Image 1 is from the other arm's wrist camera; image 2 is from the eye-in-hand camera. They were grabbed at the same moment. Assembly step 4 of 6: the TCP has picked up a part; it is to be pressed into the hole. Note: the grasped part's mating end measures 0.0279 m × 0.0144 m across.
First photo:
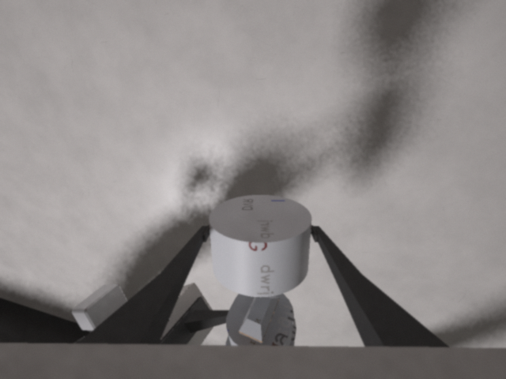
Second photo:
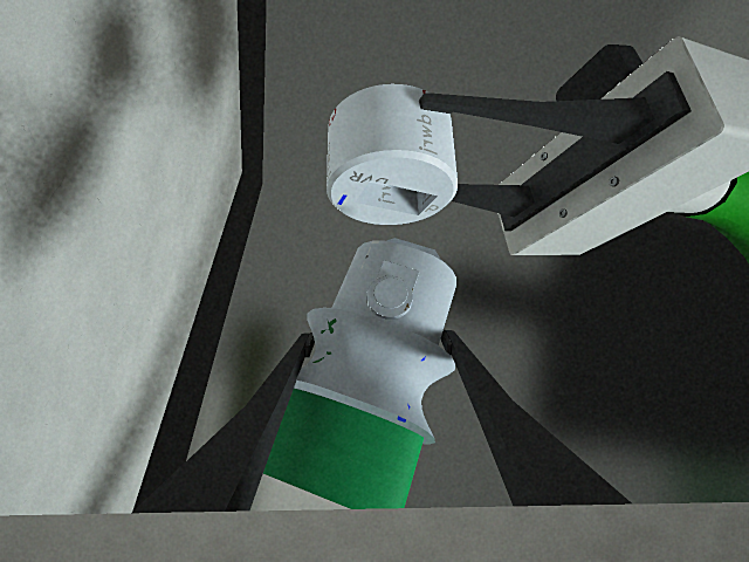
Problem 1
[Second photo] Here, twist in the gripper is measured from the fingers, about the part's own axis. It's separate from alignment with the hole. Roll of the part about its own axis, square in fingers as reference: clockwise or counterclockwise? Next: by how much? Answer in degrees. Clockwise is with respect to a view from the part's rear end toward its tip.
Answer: 1° clockwise

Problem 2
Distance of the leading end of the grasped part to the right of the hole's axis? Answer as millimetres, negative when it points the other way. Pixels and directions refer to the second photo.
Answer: 6.3

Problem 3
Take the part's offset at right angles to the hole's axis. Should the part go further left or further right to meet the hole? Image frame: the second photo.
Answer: left

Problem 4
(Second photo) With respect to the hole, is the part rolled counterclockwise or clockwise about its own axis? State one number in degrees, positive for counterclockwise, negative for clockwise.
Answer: 24

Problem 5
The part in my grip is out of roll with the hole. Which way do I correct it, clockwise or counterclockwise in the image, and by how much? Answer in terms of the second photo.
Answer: Clockwise, by 24°.

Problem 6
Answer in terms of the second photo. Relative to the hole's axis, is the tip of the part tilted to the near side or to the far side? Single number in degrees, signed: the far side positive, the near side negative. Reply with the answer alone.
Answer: 9

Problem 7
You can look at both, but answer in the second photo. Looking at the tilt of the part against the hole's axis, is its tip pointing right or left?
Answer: right

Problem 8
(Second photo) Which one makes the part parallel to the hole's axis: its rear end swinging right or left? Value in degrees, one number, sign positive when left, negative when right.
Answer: -20
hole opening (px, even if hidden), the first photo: (263, 268)
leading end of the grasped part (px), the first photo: (259, 308)
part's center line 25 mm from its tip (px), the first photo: (260, 325)
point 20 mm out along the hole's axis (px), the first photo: (263, 296)
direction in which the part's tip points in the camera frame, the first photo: [-0.05, -0.72, -0.69]
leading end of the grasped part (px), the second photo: (413, 249)
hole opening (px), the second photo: (396, 199)
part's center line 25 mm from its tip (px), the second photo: (394, 302)
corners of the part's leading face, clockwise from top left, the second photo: (394, 237), (434, 249), (432, 260), (393, 249)
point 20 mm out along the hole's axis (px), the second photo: (397, 241)
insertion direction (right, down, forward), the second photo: [-0.02, -0.93, 0.36]
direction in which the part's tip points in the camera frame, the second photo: [0.33, -0.83, 0.45]
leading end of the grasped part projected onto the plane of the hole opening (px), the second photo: (410, 198)
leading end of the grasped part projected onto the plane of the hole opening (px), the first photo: (259, 275)

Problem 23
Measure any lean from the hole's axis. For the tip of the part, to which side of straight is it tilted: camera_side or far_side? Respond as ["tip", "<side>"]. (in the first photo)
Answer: ["tip", "camera_side"]

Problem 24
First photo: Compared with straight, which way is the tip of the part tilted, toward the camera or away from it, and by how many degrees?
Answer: Toward the camera, 22°
